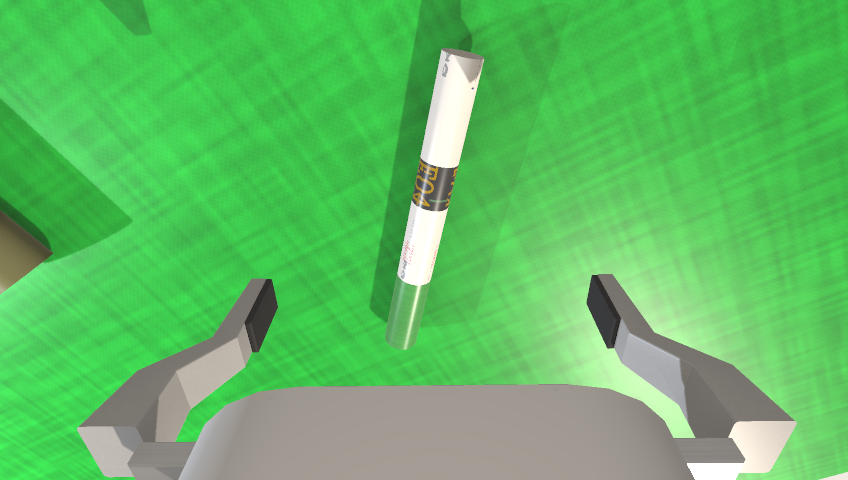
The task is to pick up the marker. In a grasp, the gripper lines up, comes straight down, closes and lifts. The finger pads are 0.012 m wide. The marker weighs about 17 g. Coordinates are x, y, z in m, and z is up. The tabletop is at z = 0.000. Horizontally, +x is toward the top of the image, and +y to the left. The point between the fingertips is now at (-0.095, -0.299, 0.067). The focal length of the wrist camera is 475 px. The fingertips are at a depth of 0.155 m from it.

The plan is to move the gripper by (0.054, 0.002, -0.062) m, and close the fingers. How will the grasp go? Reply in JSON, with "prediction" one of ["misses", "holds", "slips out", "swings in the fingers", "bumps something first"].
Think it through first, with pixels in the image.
Open fingertips: (292, 80) and (560, 75)
Their height above the table: 0.005 m
Way in: clear.
The fingers overlap it by 0.011 m from their tips.
Width at the pads: 0.016 m
Once gripped, the pads press on it head-on.
Weight: about 17 g
Center of mass: (426, 220), 0.061 m horizontally from the middle of where it's gripped
The pads can hold that.
Answer: {"prediction": "holds"}
